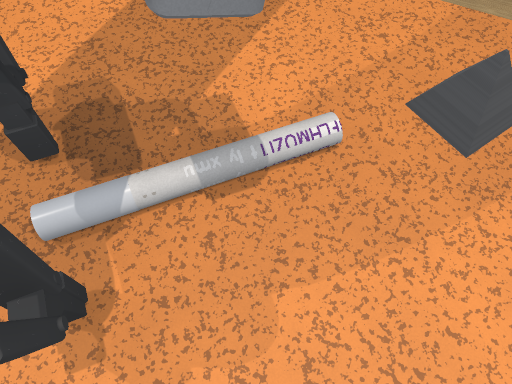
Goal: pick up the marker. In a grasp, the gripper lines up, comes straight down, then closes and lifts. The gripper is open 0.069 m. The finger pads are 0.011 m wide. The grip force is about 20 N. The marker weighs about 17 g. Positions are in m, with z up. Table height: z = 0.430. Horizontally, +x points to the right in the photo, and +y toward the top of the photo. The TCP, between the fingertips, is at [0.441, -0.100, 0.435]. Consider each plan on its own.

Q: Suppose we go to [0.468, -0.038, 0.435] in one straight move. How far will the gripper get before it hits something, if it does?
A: About 0.037 m

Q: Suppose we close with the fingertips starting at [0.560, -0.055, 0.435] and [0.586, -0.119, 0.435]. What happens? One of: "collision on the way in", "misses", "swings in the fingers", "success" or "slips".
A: collision on the way in

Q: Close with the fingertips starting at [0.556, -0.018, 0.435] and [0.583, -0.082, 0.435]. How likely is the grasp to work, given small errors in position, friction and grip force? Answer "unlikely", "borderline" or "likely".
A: likely
